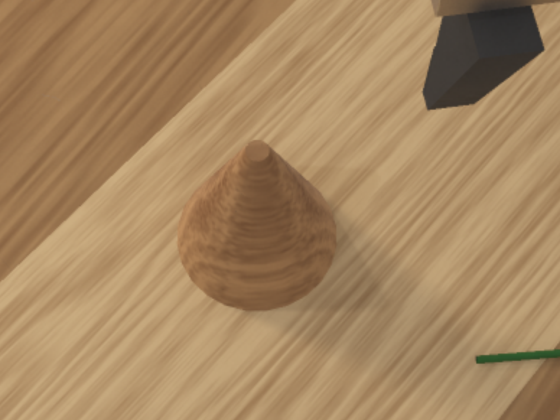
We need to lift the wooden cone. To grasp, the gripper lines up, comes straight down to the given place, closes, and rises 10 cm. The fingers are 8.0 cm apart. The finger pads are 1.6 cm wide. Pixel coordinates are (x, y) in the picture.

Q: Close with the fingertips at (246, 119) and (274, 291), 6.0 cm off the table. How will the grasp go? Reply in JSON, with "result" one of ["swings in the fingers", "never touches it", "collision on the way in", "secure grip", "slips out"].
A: {"result": "secure grip"}
